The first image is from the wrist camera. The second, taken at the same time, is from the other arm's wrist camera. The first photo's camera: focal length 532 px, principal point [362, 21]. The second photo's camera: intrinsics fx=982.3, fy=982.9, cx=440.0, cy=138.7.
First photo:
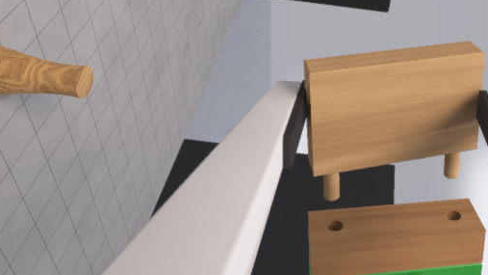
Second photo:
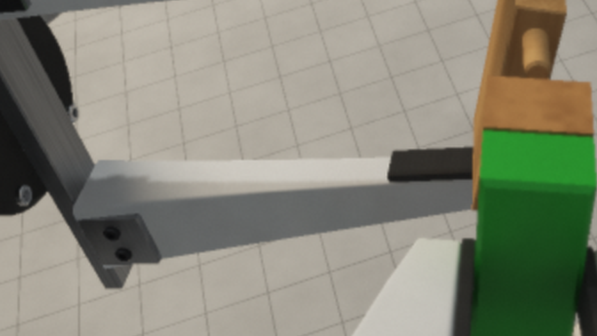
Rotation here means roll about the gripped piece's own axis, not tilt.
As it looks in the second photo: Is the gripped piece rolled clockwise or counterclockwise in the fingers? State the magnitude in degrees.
clockwise, 17°
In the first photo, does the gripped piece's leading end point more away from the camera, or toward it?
away
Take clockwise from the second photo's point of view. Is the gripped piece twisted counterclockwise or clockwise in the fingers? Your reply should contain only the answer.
clockwise
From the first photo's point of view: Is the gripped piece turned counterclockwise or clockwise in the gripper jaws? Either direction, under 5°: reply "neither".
counterclockwise
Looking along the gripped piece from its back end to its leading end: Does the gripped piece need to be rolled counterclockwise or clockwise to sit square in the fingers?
clockwise
